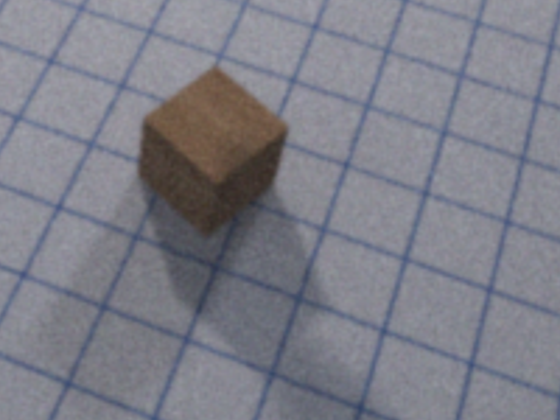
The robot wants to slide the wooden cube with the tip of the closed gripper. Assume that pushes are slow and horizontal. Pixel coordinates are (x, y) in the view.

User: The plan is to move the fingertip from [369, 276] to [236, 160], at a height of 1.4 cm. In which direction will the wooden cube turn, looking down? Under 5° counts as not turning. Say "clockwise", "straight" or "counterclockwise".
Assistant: straight
